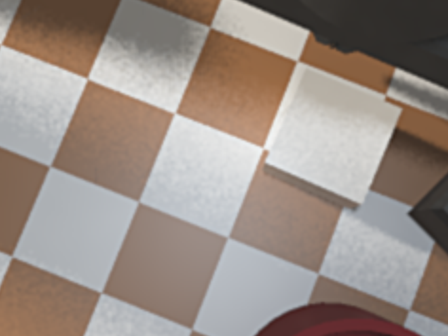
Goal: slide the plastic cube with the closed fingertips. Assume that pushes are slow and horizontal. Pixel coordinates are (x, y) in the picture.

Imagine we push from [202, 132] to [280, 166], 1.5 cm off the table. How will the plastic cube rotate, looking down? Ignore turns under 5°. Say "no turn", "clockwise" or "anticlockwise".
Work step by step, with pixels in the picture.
In the picture, it goes mostly right.
The center of mass is at [328, 141].
The push's line passes below the center of mass.
Pushing right, below the center of mass, turns it counterclockwise.
Answer: anticlockwise
